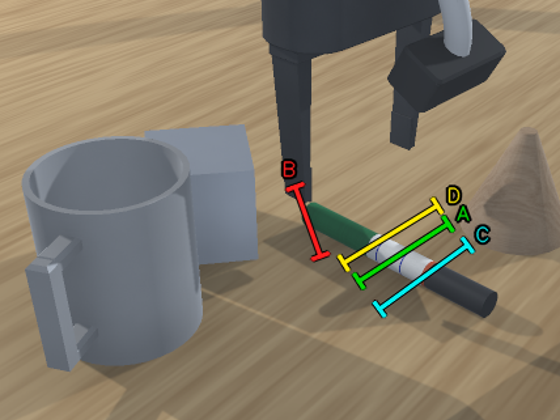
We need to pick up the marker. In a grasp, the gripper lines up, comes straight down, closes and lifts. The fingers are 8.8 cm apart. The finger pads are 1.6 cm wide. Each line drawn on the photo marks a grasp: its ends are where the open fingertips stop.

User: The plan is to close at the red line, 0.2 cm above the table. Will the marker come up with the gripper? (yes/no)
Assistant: no
